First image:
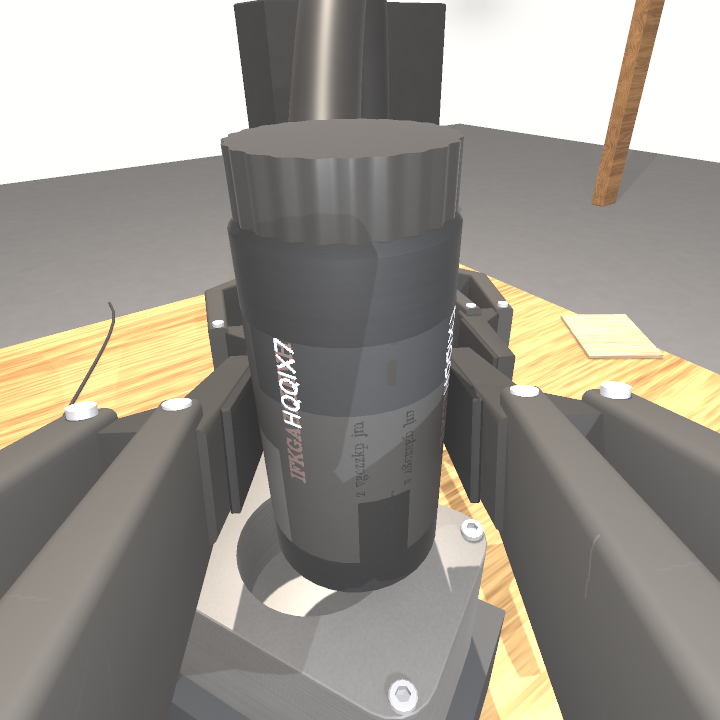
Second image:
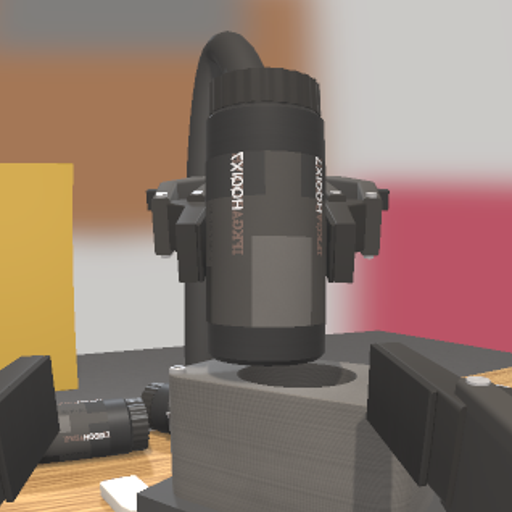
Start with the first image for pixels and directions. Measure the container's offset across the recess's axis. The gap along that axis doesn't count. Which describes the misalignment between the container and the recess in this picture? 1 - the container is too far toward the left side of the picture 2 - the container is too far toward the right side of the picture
2
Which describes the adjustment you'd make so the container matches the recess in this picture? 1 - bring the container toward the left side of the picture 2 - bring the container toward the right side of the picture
1
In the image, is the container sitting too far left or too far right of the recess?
Right
